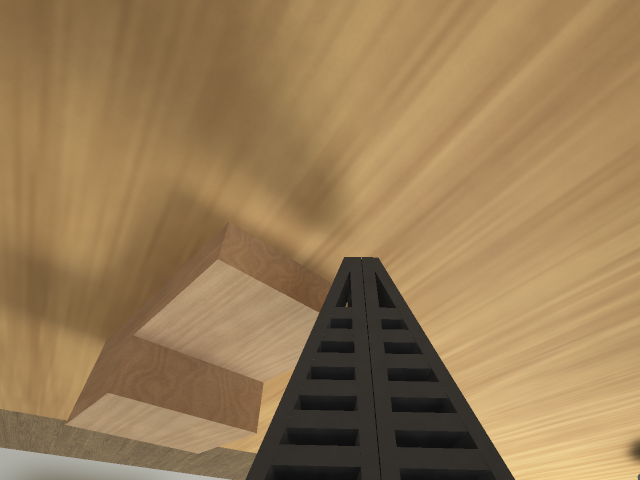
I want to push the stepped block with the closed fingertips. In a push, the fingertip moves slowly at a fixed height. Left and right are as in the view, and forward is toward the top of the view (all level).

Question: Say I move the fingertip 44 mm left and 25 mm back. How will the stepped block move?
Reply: It slides, and turns counterclockwise by about 10° (seen from above).

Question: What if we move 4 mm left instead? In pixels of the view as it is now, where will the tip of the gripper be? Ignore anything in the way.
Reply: [347, 272]
